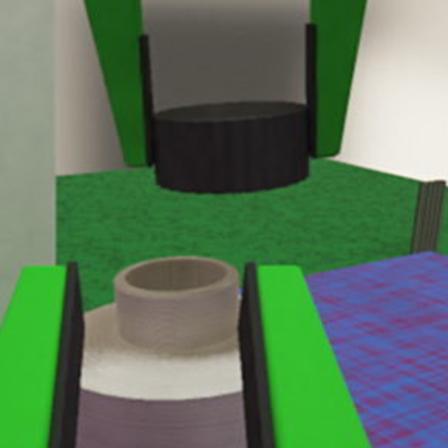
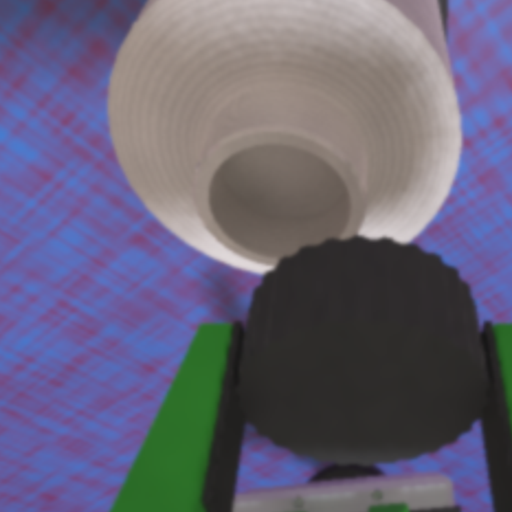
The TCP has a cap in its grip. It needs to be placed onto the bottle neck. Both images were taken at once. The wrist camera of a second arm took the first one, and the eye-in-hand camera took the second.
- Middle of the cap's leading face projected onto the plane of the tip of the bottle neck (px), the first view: (235, 276)
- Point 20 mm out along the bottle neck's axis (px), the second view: (270, 272)
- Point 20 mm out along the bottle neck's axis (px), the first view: (171, 206)
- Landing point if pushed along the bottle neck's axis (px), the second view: (362, 223)
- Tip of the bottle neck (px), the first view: (175, 274)
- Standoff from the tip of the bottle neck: 28 mm
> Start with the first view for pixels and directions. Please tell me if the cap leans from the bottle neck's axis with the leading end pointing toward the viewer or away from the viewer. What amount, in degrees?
0 deg
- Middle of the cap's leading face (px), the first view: (231, 177)
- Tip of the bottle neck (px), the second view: (280, 206)
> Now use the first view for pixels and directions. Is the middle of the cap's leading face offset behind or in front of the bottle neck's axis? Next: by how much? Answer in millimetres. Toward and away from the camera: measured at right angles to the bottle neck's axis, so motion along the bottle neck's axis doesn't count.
5 mm in front
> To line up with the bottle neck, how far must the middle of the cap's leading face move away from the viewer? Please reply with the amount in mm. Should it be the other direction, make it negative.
5
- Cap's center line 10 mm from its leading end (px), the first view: (230, 140)
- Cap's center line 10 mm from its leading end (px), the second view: (362, 365)
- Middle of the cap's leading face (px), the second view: (362, 322)
